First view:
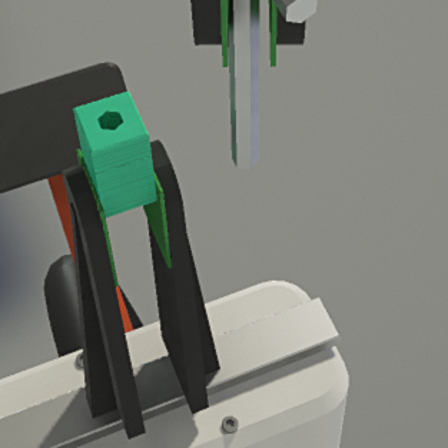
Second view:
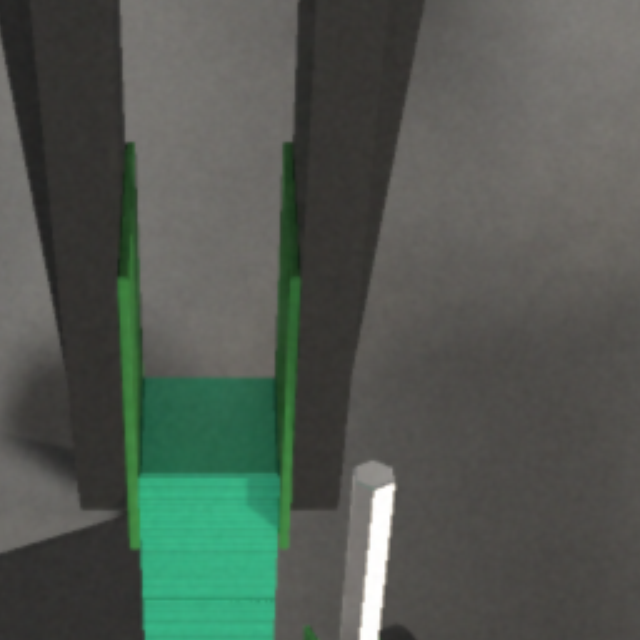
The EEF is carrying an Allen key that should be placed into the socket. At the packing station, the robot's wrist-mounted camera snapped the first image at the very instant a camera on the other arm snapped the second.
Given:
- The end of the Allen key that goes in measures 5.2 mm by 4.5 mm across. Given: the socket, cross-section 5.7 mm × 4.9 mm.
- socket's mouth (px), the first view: (110, 120)
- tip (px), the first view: (245, 160)
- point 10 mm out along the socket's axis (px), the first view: (105, 89)
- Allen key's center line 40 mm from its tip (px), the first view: (243, 7)
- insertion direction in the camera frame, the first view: [0.03, 0.68, 0.73]
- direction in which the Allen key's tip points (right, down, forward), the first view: [0.03, 0.68, 0.73]
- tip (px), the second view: (373, 473)
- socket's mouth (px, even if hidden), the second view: (209, 597)
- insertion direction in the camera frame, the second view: [0.00, -0.70, -0.72]
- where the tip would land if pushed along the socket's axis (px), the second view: (380, 409)
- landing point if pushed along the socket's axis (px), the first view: (245, 191)
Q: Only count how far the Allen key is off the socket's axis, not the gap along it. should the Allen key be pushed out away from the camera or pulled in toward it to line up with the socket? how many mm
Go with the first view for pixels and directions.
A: pushed out away from the camera, 21.4 mm
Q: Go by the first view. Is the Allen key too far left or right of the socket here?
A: right
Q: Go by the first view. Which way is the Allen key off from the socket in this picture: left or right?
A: right
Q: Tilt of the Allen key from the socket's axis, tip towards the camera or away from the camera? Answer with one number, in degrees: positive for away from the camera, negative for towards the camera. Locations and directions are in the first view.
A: 0
